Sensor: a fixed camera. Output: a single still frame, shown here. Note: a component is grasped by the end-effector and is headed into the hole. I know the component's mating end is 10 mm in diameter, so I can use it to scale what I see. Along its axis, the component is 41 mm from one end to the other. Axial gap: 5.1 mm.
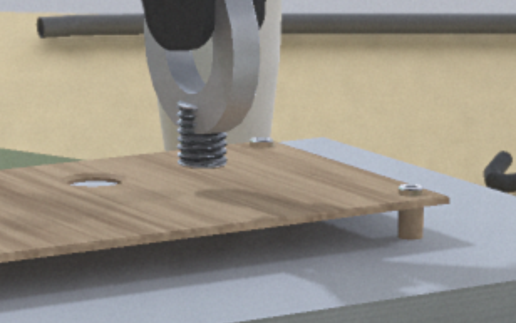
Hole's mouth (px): [94, 179]
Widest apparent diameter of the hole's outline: 56 px
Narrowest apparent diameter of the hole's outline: 11 px
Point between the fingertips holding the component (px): [209, 45]
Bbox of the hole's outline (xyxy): [66, 173, 122, 185]
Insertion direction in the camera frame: [-0.02, 0.95, 0.30]
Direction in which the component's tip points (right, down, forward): [-0.03, 0.95, 0.31]
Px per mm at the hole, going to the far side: 1.0
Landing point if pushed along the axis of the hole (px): [202, 190]
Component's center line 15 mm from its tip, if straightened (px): [201, 88]
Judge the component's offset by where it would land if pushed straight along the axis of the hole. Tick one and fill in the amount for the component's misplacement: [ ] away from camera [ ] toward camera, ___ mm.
Toward camera, 11.1 mm
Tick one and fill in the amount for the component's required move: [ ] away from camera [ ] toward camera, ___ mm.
Away from camera, 11.1 mm
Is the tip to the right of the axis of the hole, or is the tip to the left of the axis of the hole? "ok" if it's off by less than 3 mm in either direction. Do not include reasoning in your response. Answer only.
Right
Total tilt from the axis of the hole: 0.6 degrees
